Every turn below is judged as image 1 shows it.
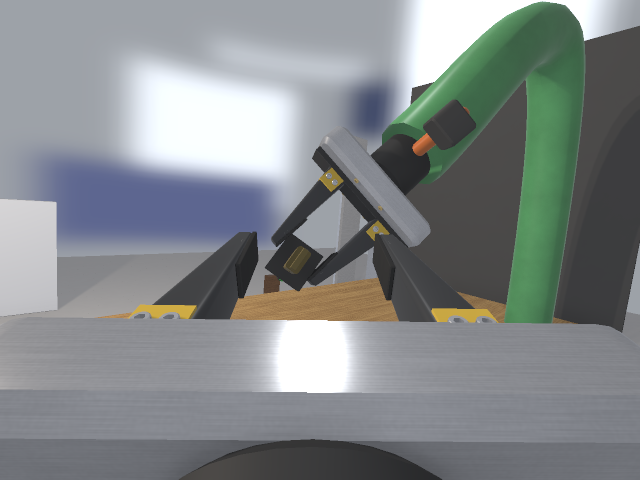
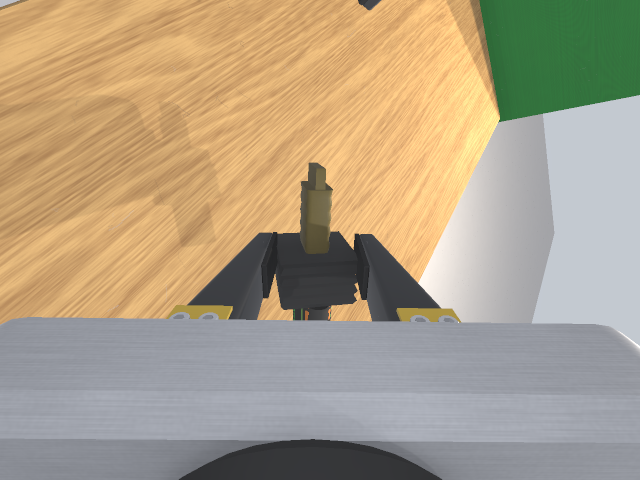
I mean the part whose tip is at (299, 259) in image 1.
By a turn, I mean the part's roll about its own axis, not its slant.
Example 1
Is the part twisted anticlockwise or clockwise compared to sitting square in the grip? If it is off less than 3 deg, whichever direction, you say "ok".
Anticlockwise
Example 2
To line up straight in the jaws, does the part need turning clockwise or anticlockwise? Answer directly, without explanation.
Clockwise
